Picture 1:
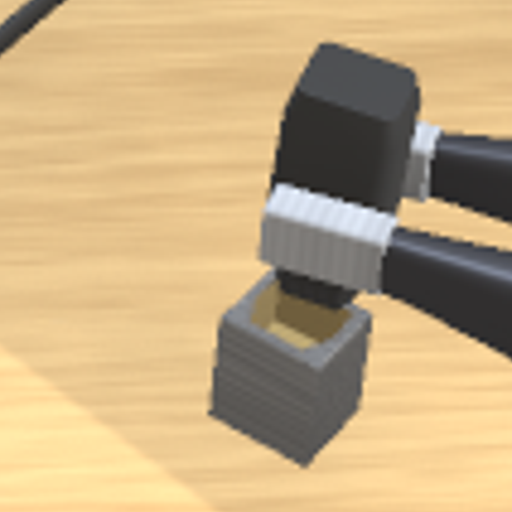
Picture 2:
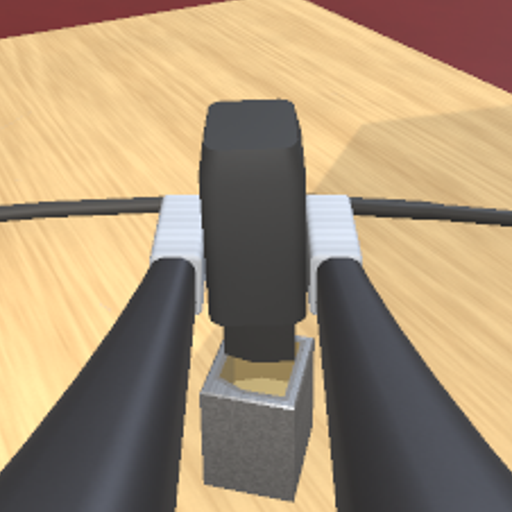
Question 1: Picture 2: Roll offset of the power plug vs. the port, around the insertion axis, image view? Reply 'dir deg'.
ccw 14

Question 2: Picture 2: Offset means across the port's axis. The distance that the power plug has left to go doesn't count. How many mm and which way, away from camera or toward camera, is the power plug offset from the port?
3.2 mm toward the camera.

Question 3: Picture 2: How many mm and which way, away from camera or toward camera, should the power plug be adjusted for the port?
3.2 mm away from the camera.

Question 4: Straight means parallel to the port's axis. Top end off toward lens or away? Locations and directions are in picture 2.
toward
